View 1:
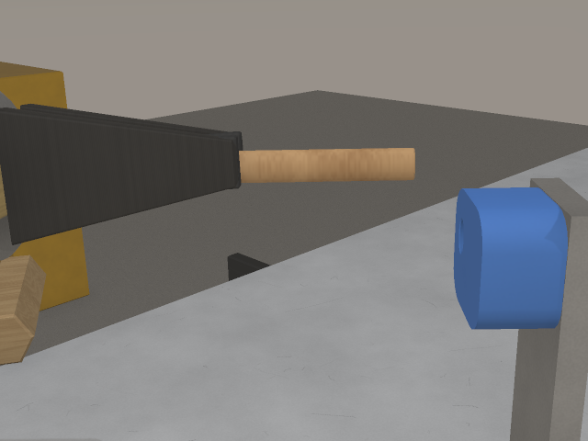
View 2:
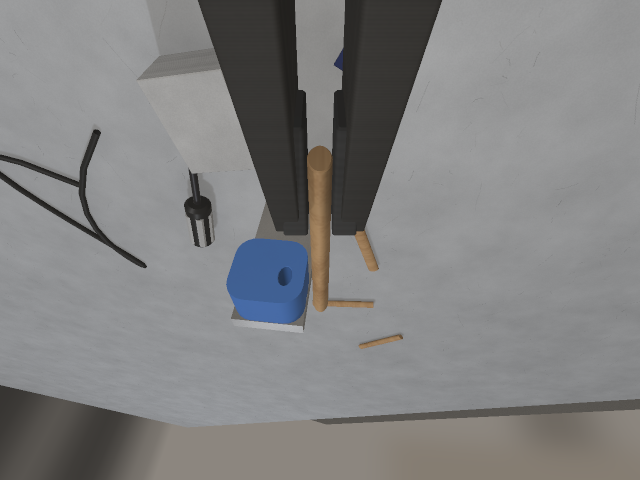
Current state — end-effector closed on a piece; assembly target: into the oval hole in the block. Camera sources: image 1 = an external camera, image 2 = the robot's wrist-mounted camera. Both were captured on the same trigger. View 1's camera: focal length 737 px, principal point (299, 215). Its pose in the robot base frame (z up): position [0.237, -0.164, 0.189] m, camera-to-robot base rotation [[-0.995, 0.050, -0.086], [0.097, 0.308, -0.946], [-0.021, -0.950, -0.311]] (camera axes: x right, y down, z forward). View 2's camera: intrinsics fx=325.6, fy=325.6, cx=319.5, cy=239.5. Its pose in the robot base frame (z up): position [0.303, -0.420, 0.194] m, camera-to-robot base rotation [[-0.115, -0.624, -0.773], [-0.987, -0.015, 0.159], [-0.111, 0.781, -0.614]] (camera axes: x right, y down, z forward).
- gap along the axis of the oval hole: 12.6 mm
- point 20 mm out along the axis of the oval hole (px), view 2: (281, 252)
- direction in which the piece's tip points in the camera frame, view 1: [1.00, -0.02, -0.02]
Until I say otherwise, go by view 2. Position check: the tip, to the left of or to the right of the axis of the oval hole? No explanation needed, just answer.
right
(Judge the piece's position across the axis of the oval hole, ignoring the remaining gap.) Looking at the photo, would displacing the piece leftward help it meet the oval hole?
Yes
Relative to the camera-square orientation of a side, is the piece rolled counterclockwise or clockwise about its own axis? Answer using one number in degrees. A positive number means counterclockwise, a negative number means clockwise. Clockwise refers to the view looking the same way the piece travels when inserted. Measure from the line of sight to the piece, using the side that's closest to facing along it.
0
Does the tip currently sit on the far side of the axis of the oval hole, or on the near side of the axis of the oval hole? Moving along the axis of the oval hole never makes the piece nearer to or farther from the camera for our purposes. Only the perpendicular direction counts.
near side
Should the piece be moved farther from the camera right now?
Yes
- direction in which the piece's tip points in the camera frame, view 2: [0.00, 0.62, 0.79]
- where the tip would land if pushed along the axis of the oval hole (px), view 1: (452, 163)
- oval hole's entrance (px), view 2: (285, 275)
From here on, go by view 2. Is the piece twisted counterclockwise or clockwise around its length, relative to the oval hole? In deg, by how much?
counterclockwise, 6°
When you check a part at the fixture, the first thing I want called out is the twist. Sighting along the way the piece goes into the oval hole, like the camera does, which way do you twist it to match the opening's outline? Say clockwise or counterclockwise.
clockwise
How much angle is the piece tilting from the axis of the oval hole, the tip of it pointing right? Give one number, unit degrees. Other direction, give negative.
0
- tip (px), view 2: (320, 300)
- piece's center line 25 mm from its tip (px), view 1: (339, 165)
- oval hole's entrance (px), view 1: (461, 236)
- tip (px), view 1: (414, 164)
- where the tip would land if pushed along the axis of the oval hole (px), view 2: (320, 313)
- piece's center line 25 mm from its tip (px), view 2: (320, 269)
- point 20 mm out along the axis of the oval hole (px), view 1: (397, 237)
